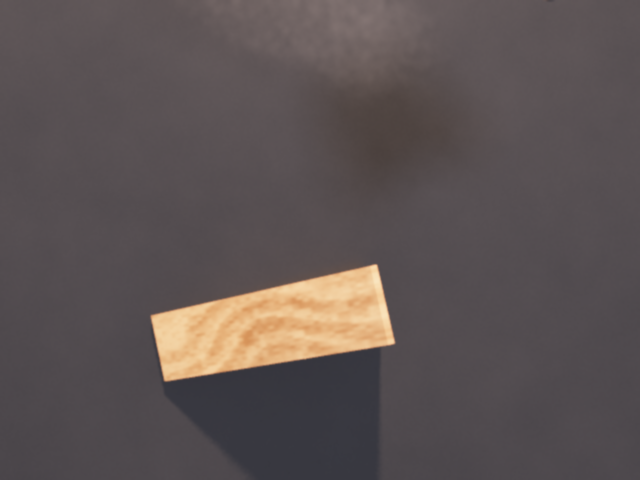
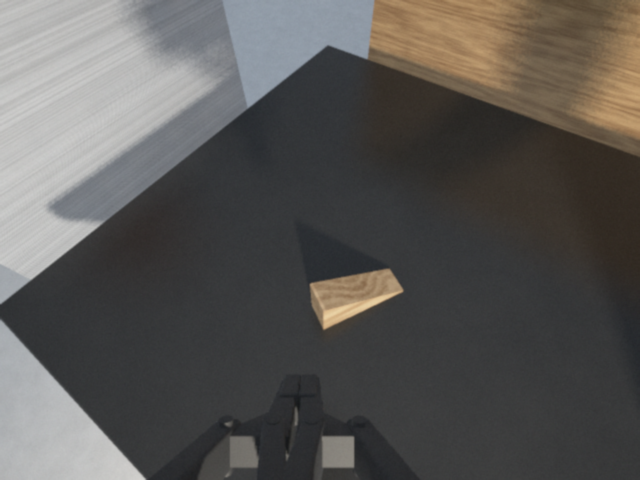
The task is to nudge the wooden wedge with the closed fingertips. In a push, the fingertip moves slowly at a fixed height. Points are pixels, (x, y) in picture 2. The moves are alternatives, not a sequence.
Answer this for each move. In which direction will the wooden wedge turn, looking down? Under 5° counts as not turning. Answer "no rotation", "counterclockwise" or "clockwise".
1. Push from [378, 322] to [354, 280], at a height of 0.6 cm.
counterclockwise
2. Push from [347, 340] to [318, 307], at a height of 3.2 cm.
clockwise
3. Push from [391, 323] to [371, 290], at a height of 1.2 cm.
counterclockwise
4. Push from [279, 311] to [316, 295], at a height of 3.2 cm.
no rotation
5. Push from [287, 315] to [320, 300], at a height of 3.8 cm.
no rotation
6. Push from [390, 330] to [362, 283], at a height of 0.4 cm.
counterclockwise
